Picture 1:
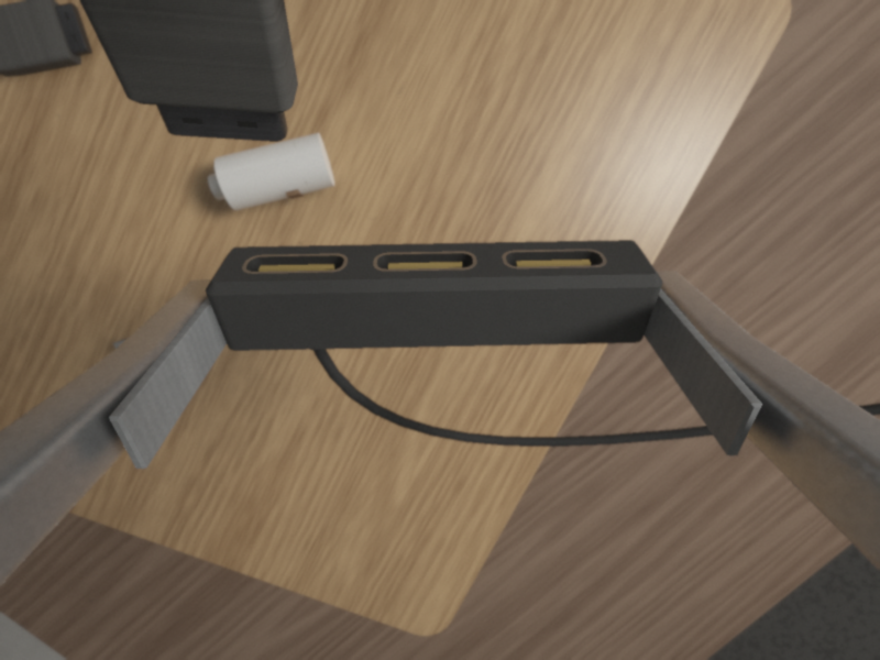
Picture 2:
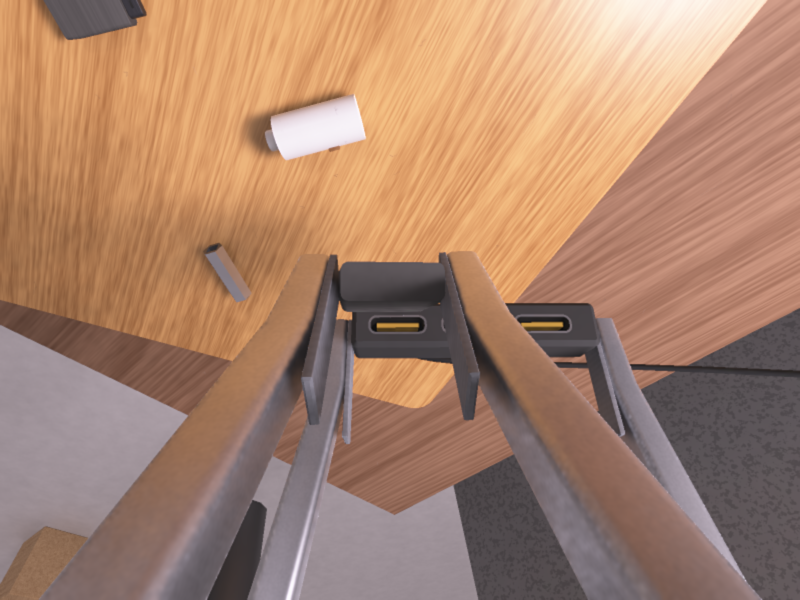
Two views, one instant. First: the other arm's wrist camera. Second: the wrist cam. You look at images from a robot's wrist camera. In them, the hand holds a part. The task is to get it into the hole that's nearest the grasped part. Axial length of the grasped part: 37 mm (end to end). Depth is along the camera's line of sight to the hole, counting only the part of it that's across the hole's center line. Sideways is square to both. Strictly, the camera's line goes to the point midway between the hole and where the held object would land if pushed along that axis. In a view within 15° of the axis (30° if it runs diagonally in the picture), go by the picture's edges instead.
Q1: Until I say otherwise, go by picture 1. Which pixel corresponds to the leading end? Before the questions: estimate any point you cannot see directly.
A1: (229, 130)

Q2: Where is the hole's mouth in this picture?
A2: (295, 263)

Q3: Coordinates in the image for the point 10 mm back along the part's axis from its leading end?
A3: (209, 68)

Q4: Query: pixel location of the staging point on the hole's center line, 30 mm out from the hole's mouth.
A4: (255, 100)

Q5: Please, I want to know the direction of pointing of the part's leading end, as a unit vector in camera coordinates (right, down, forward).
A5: [-0.09, 0.53, 0.84]

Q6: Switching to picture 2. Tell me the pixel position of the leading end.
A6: (381, 298)

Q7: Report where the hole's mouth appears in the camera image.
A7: (397, 324)

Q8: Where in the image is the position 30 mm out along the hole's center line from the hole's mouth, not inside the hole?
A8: (398, 289)

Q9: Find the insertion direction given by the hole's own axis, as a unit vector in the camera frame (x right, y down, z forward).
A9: [-0.01, 0.39, 0.92]

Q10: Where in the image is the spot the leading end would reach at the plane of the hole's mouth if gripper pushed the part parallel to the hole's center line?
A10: (383, 327)

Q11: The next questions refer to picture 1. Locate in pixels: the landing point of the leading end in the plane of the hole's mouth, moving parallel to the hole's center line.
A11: (268, 267)

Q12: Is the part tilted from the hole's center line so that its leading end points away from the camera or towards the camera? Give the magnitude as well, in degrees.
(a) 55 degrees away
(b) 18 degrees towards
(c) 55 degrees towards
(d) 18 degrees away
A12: d

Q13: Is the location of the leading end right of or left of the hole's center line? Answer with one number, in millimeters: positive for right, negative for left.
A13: -5.1

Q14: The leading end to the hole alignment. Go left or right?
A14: Right

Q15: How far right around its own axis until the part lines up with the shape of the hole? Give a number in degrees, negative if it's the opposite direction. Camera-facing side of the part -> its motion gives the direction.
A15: -1

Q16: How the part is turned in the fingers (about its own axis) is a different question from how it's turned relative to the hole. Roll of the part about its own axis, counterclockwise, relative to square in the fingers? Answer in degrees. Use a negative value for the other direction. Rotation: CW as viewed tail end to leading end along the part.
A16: -1

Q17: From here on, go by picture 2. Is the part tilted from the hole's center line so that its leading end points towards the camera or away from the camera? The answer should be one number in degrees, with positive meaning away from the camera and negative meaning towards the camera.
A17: +18

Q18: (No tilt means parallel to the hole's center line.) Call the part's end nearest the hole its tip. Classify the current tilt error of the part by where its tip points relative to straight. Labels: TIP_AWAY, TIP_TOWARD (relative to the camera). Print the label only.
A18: TIP_AWAY
